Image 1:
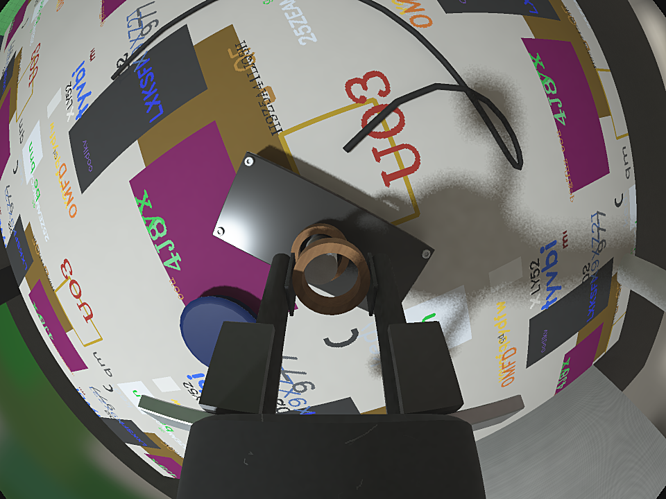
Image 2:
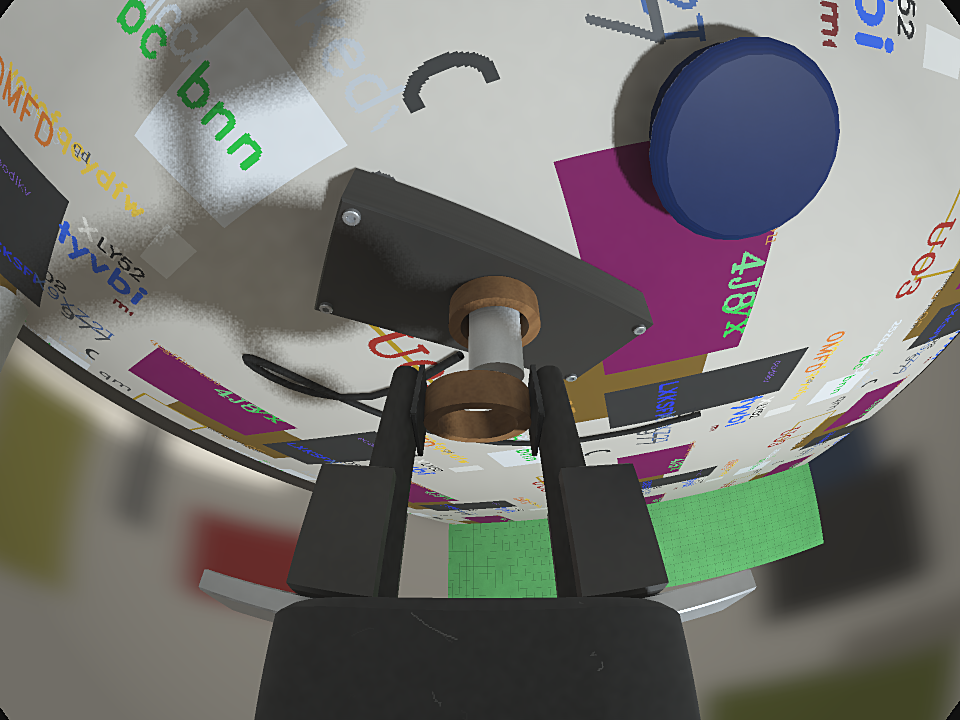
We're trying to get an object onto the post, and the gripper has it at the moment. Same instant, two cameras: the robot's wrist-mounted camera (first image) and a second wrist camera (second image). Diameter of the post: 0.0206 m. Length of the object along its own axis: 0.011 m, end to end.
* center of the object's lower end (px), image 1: [331, 272]
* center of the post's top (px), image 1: [318, 267]
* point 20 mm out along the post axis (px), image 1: [316, 281]
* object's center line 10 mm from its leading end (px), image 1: [331, 280]
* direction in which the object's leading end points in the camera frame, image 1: [0.00, -0.27, 0.96]
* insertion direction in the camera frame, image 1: [0.00, -0.27, 0.96]
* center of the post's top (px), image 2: [496, 376]
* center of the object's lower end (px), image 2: [477, 395]
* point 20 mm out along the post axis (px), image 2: [497, 427]
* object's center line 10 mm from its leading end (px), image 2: [477, 421]
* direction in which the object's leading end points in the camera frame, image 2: [0.00, -0.85, 0.52]
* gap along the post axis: 7.7 mm
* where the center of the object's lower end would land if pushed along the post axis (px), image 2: [477, 376]
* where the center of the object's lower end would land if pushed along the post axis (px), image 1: [331, 267]

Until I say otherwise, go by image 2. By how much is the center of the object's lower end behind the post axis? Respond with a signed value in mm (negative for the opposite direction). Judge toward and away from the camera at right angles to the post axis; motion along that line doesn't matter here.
-0.6

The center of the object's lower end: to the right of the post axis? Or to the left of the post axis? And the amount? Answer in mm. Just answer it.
6.9 mm left

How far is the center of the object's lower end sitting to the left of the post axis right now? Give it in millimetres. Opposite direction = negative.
6.9
